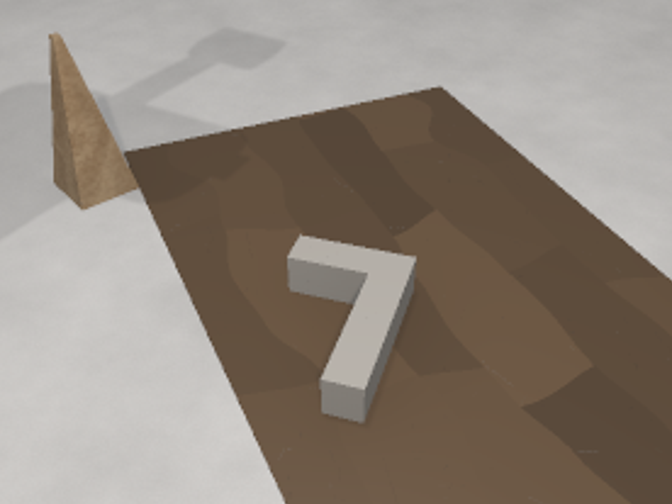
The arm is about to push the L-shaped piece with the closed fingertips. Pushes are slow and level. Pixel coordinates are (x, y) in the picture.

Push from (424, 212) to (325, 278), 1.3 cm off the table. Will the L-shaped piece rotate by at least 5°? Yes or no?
Yes
